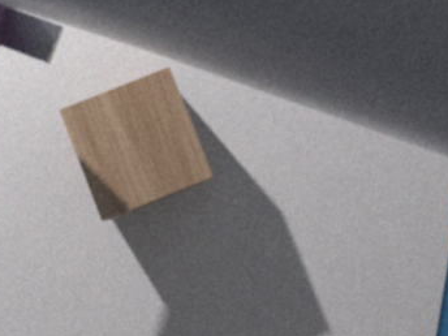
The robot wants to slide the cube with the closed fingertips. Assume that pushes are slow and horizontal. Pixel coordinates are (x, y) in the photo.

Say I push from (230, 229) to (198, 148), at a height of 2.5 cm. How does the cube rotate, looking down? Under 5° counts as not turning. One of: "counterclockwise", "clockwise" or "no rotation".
counterclockwise
